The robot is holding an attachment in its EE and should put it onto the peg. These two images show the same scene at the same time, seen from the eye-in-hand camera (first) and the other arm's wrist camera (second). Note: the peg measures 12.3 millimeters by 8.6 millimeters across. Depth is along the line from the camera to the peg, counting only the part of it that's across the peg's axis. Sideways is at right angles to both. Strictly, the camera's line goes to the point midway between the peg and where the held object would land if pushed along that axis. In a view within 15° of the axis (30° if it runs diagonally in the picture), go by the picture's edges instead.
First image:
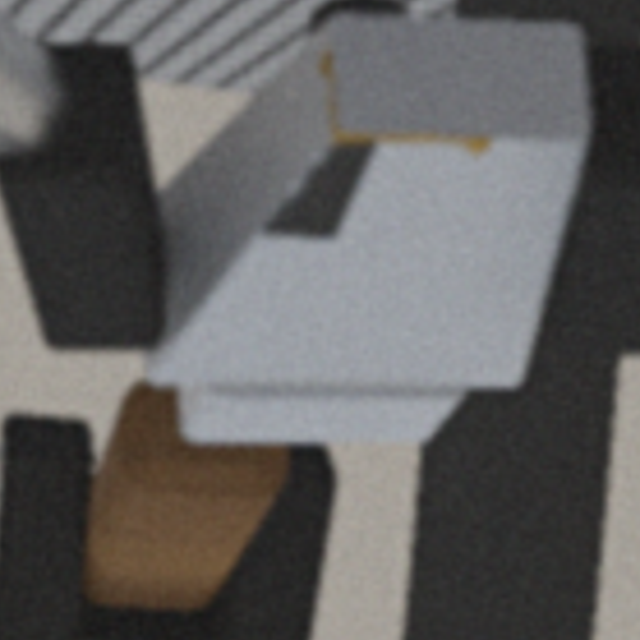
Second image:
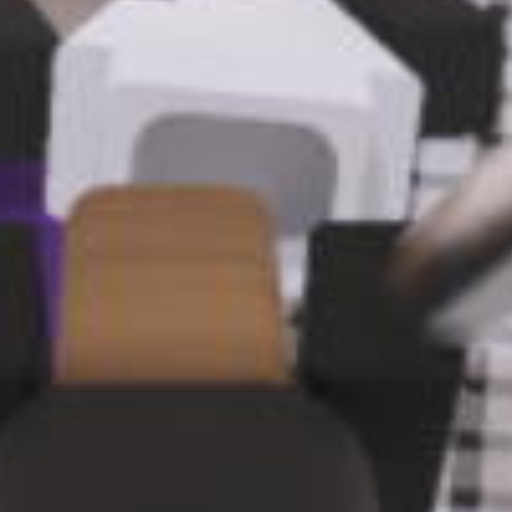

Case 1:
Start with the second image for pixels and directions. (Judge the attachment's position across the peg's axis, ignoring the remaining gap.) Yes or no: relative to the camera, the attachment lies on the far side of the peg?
Yes
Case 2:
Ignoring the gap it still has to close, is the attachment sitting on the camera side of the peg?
No
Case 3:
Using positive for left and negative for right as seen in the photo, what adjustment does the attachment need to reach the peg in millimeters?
+4.1 mm
